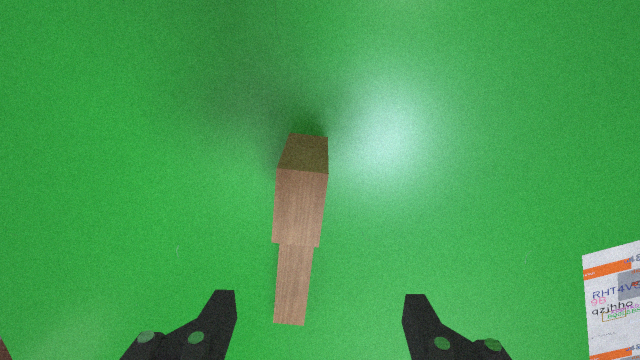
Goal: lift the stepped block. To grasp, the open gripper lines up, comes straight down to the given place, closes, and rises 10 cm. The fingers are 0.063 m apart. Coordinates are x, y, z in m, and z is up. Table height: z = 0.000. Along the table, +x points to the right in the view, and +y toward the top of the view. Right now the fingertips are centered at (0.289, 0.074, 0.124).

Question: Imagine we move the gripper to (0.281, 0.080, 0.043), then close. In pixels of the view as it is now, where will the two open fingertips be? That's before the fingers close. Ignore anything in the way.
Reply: (254, 195) and (360, 197)

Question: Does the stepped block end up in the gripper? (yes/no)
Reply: yes

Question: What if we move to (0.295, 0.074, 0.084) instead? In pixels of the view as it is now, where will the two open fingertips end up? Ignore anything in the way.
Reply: (267, 244) and (397, 247)

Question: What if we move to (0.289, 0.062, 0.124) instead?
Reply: (239, 329) and (400, 332)

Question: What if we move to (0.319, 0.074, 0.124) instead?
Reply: (315, 305) and (483, 309)

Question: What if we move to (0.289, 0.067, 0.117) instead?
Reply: (242, 305) and (397, 308)

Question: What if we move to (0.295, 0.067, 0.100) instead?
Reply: (265, 278) and (404, 281)

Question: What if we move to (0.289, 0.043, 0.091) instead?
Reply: (258, 303) and (382, 306)

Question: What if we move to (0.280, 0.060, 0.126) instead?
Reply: (214, 336) and (377, 340)

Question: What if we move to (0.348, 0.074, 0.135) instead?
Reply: (397, 330) and (581, 334)
